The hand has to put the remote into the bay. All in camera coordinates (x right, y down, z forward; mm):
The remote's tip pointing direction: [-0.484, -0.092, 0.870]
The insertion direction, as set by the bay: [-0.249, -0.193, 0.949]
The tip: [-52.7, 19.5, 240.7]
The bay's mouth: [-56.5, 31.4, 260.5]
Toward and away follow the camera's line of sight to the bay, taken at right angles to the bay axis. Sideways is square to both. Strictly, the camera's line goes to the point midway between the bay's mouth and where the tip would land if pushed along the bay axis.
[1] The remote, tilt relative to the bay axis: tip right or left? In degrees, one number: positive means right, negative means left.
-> -15

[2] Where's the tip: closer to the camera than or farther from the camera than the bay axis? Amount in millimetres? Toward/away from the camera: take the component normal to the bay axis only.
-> 15.5 mm closer

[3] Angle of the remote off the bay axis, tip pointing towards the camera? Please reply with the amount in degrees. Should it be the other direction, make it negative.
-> -3
